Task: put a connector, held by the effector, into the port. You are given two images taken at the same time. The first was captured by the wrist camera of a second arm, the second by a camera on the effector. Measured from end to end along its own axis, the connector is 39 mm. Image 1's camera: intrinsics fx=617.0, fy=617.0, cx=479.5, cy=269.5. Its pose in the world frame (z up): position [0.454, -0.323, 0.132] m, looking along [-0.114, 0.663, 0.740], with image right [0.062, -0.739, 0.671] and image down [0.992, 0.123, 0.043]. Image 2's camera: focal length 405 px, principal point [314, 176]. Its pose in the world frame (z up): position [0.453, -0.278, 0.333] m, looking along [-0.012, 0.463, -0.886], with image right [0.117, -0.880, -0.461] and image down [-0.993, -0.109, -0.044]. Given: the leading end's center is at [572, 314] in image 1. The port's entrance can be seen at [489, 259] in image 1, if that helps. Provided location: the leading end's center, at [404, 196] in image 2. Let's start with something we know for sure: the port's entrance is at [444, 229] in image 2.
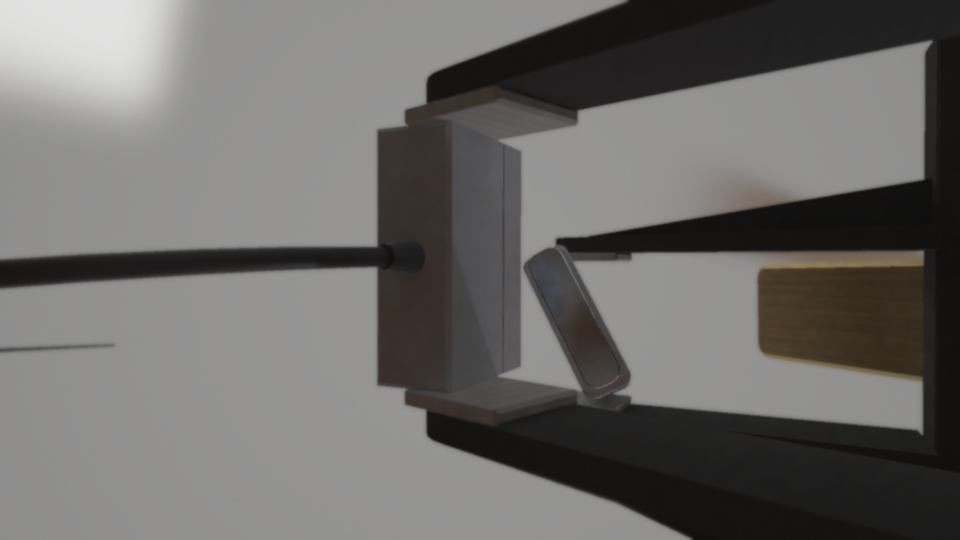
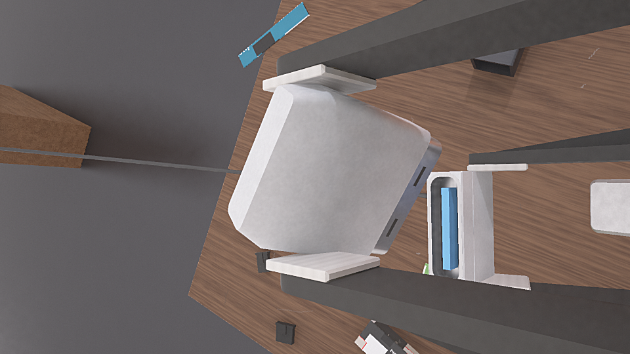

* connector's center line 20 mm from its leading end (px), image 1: [579, 327]
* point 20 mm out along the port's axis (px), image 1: [533, 260]
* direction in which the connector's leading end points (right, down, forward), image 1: [-0.22, -0.21, -0.95]
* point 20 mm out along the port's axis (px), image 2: [409, 236]
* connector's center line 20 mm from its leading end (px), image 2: [337, 179]
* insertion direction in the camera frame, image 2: [0.69, -0.01, 0.72]
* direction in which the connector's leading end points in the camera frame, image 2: [0.82, 0.21, 0.54]
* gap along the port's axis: 29.9 mm
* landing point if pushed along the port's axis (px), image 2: [458, 192]
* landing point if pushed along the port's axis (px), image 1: [516, 327]
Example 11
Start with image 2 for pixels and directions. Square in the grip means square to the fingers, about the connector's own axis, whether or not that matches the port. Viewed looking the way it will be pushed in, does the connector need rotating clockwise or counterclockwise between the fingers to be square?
counterclockwise
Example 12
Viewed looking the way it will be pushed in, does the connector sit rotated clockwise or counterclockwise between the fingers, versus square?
clockwise
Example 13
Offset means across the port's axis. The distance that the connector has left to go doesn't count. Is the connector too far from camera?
No
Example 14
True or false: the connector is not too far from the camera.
True
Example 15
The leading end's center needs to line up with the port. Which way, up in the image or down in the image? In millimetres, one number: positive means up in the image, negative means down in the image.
-10.0
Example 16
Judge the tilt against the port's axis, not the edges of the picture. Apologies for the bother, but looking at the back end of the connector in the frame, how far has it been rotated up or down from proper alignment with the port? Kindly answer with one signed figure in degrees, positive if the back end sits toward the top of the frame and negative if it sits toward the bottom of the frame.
+15°
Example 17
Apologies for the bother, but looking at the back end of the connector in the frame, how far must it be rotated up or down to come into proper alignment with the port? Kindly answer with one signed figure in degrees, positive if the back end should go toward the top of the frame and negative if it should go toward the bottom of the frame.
-15°
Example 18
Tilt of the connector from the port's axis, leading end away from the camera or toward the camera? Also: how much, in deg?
toward, 10 degrees
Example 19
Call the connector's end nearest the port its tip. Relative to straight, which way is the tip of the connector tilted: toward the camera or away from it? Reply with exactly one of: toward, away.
toward
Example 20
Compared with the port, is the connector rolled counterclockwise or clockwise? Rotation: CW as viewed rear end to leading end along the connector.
clockwise
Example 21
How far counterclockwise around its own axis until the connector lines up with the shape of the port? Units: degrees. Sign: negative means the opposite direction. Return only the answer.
29
